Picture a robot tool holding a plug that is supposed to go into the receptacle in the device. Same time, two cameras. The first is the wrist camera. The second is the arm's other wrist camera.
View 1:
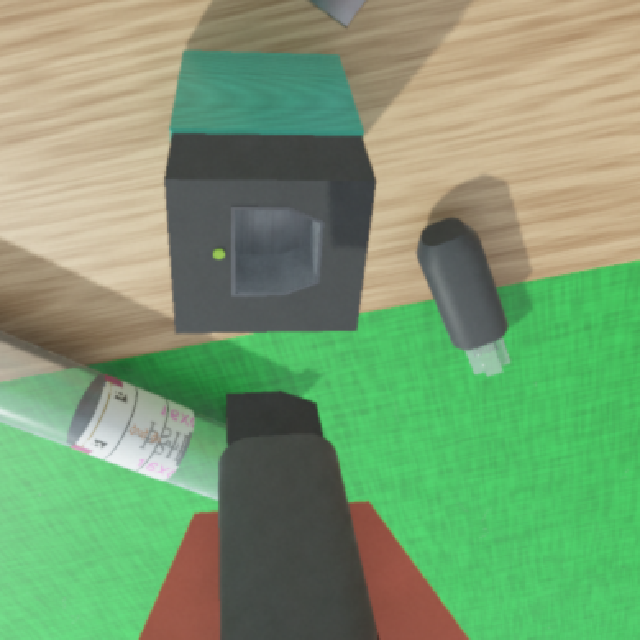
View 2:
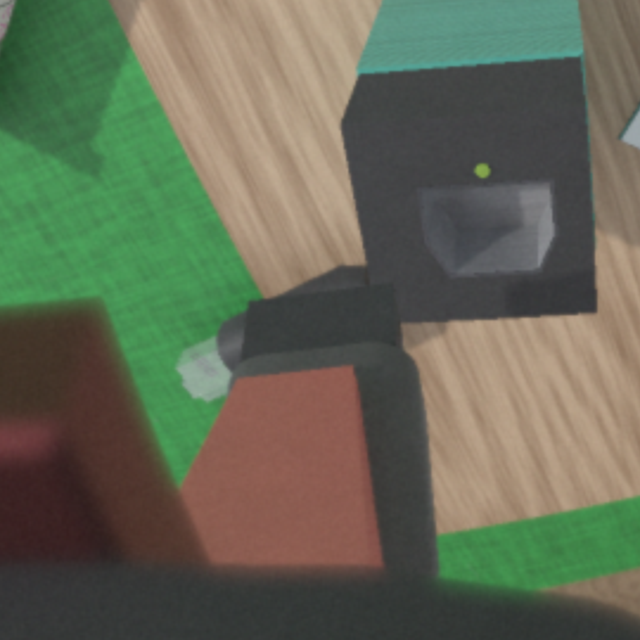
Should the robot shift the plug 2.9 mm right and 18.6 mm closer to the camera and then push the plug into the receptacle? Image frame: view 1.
No. Tilt the plug's rear end 3° left and 9° farther from the camera, pivoting on its leading end. Then make that move, and guide it straight in.
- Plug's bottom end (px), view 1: x=271, y=434
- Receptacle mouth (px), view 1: x=276, y=253
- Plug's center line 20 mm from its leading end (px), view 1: x=282, y=533
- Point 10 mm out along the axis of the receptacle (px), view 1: x=279, y=288
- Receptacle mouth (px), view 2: x=490, y=230
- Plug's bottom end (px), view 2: x=330, y=335
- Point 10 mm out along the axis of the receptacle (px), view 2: x=486, y=271
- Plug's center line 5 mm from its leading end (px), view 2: x=329, y=361
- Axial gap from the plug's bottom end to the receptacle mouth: 24.5 mm
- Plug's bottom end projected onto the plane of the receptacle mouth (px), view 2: x=360, y=229
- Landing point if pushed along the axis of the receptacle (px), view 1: x=266, y=332

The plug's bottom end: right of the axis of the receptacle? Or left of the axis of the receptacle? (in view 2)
Left
